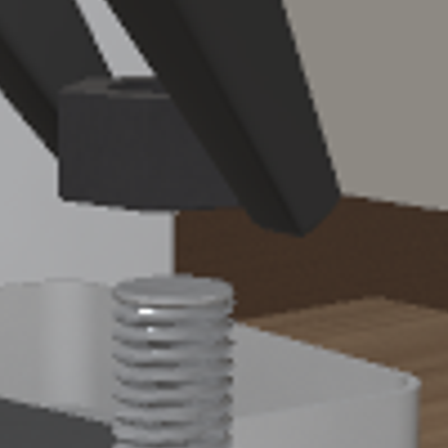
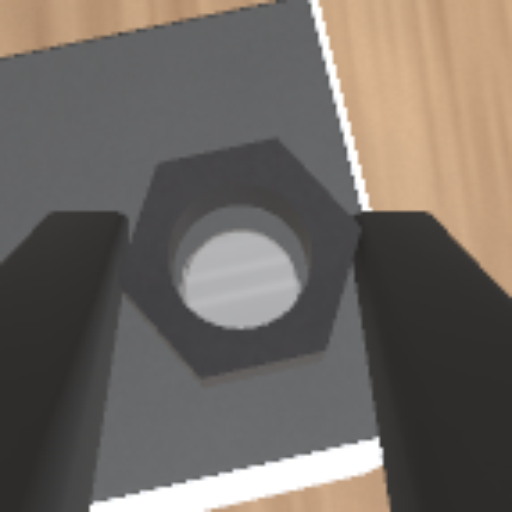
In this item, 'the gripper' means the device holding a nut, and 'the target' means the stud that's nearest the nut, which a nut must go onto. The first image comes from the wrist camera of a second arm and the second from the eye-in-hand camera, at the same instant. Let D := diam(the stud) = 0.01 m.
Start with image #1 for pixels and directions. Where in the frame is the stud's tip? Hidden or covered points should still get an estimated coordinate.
[173, 286]

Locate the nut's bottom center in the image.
[174, 195]

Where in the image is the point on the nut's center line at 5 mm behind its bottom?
[173, 131]

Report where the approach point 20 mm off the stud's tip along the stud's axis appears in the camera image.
[174, 30]

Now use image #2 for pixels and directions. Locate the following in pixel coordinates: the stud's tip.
[239, 286]

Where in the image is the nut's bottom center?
[240, 272]

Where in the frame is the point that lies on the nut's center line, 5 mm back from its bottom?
[240, 262]

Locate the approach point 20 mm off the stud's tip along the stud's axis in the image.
[239, 243]

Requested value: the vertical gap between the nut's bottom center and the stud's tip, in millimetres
7

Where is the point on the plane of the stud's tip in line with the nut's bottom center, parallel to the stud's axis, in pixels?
[240, 286]

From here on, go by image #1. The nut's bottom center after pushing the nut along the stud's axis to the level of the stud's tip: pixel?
[173, 286]
